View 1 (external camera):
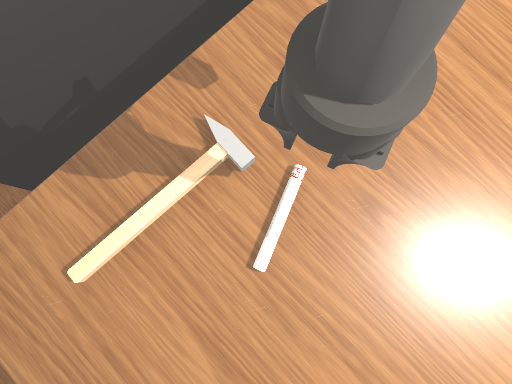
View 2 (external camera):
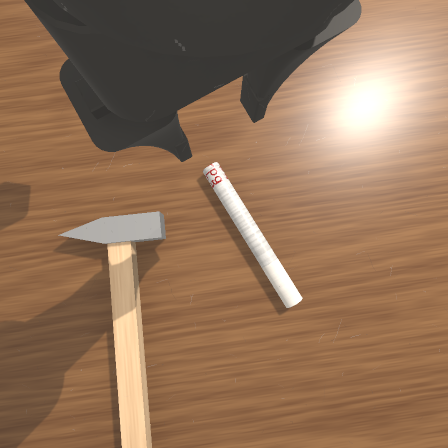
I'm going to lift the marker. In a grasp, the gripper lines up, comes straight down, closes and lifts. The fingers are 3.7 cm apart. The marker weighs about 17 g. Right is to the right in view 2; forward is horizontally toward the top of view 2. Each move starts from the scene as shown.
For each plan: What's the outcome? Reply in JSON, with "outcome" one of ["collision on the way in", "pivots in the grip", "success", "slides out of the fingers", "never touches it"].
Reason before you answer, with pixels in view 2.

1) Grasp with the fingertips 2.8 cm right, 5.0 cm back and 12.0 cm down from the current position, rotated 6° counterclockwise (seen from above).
Open fingertips: (232, 247) and (266, 223)
Their height above the table: 0.7 cm
Way in: clear.
The fingers overlap it by 0.9 cm from their tips.
Width at the pads: 1.6 cm
Once gripped, the pads press on it head-on.
Weight: about 17 g
Center of mass: (251, 234), 0.0 cm horizontally from the middle of where it's gripped
The pads can hold that.
Answer: {"outcome": "success"}

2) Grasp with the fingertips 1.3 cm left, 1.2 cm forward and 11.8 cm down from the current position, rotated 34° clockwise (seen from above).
Open fingertips: (183, 165) and (224, 168)
Their height above the table: 0.9 cm
Way in: a finger hits the marker at (224, 175).
Answer: {"outcome": "collision on the way in"}

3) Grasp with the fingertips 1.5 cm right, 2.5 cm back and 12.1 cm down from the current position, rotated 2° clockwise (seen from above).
Open fingertips: (217, 218) and (254, 199)
Their height above the table: 0.6 cm
Way in: clear.
The fingers overlap it by 1.0 cm from their tips.
Width at the pads: 1.6 cm
Once gripped, the pads press on it head-on.
Weight: about 17 g
Center of mass: (251, 234), 2.6 cm horizontally from the middle of where it's gripped
The pads can hold that.
Answer: {"outcome": "success"}

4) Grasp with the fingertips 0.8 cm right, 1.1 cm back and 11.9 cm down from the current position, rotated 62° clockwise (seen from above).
Open fingertips: (210, 181) and (245, 203)
Their height above the table: 0.8 cm
Way in: a finger hits the marker at (213, 172).
Answer: {"outcome": "collision on the way in"}

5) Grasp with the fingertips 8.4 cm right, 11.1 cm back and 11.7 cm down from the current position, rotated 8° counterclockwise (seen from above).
Open fingertips: (299, 320) and (333, 293)
Their height above the table: 1.0 cm
Way in: clear.
Between the pads: nothing. They close 0.7 cm to the side of it.
Answer: {"outcome": "never touches it"}

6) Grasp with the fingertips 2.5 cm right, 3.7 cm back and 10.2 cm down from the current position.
Open fingertips: (228, 230) and (267, 208)
Their height above the table: 2.5 cm
Way in: clear.
Between the pads: nothing. They close 0.9 cm short of it.
Answer: {"outcome": "never touches it"}
